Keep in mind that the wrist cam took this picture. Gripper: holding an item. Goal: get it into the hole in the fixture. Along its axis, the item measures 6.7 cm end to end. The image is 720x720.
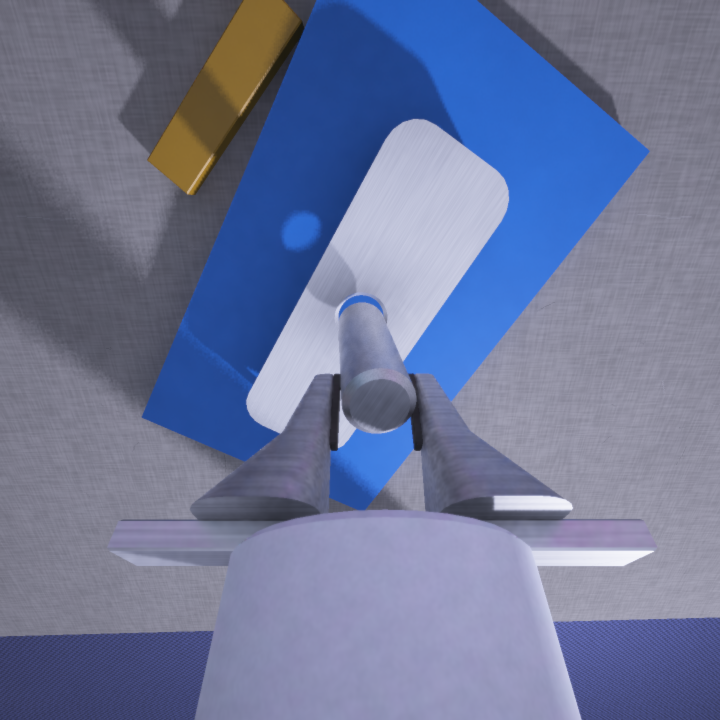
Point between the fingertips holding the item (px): (373, 377)
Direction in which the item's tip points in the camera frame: [-0.07, -0.40, 0.91]

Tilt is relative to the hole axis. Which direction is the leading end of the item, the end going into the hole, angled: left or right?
left

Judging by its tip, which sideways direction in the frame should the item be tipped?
Right

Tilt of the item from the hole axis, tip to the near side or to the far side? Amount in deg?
0 degrees
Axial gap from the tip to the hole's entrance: 7.4 mm
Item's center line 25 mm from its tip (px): (366, 345)
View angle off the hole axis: 17 degrees
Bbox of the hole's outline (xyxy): [338, 296, 383, 339]
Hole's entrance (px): (361, 318)
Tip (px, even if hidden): (361, 323)
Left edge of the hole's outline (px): (338, 320)
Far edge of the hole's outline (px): (362, 339)
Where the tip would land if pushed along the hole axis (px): (360, 318)
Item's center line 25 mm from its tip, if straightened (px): (363, 345)
